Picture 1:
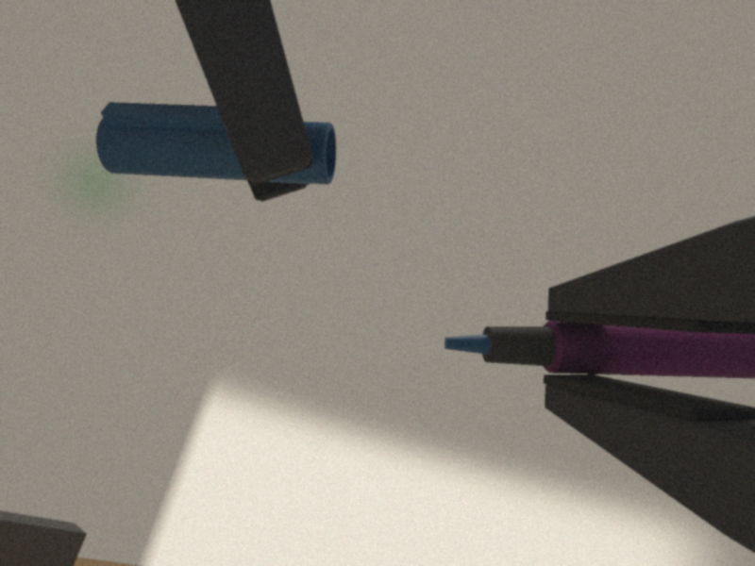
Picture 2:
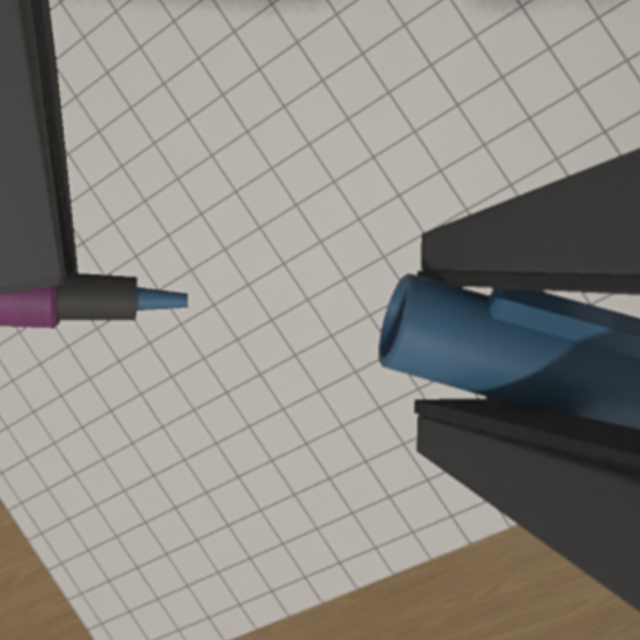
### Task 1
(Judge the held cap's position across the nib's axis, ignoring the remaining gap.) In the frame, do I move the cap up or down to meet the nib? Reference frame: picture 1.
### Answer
down
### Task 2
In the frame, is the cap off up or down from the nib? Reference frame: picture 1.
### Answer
up
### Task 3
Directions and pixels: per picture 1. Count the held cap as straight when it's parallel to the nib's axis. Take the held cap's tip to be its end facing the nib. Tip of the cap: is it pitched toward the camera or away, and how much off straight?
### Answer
Toward, 14°
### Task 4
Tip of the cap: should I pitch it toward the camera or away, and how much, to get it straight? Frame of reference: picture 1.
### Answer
Away, 14°
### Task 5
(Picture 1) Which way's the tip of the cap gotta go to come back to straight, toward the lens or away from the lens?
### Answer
Away
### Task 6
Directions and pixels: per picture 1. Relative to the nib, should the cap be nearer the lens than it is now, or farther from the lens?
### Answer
Nearer
